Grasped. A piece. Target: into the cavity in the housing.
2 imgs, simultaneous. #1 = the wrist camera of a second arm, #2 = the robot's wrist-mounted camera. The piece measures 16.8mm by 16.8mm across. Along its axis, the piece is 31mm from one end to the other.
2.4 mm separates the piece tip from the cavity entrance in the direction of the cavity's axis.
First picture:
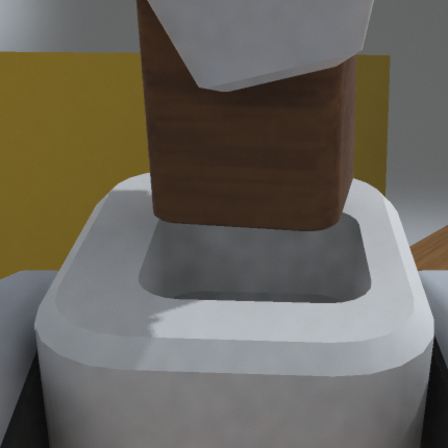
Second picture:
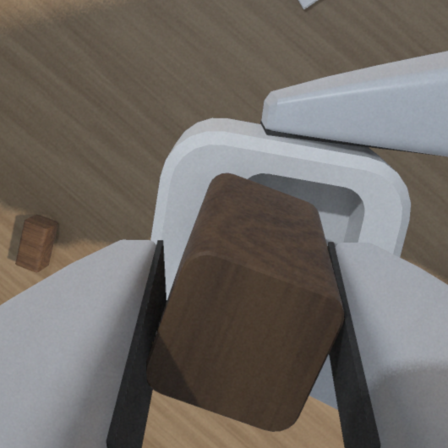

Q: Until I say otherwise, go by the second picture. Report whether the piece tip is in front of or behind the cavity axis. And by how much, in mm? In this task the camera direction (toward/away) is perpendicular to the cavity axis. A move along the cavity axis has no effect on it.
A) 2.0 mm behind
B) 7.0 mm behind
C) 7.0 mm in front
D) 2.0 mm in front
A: D
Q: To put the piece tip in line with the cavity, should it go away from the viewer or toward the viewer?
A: away
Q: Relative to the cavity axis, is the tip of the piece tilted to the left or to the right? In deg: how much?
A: right, 2.2°
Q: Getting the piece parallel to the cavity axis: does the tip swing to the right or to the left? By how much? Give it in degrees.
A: left, 2.2°
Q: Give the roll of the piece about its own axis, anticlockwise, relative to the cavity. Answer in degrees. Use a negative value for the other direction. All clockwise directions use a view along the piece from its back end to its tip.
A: -10.6
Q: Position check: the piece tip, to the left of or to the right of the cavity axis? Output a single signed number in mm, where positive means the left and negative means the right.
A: 6.4
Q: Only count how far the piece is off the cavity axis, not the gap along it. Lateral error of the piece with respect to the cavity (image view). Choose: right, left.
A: Left
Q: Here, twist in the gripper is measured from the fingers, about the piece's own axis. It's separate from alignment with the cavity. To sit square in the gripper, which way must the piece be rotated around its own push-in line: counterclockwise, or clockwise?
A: It must be rotated counterclockwise, by 20.2 degrees.
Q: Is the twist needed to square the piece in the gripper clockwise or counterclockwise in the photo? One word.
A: counterclockwise
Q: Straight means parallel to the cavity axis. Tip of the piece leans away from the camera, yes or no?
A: No
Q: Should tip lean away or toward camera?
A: away
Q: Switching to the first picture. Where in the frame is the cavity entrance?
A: [256, 248]
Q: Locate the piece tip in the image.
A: [258, 194]
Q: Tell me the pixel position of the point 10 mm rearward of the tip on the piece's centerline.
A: [255, 90]
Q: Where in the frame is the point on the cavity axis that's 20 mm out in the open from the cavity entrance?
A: [259, 16]
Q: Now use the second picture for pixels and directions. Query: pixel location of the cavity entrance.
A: [293, 241]
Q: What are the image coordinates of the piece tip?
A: [250, 239]
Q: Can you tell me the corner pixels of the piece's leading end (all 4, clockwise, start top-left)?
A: [215, 166], [325, 208], [282, 307], [177, 268]
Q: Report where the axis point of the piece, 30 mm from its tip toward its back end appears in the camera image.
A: [242, 342]
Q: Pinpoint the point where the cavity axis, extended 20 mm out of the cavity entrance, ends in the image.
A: [306, 294]
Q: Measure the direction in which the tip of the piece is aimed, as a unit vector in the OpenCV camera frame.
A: [0.03, -0.28, 0.96]
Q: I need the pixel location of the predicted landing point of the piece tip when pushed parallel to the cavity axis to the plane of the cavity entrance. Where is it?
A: [249, 233]
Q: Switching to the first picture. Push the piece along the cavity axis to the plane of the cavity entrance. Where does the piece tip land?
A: [258, 218]
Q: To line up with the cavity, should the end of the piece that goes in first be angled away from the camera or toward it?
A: away
